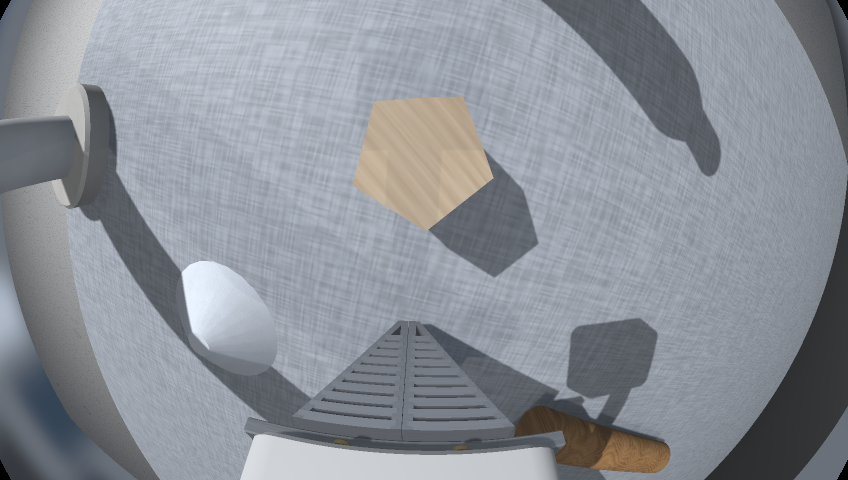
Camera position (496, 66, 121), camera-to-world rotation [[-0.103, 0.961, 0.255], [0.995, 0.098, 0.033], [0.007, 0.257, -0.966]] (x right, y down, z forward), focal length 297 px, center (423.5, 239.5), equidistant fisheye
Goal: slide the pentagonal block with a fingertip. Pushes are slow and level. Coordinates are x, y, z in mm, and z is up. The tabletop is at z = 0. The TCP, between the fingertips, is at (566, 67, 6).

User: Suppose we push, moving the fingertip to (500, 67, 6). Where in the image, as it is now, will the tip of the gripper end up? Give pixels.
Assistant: (425, 171)

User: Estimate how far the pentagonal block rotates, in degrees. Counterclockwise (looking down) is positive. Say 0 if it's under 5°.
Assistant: 10
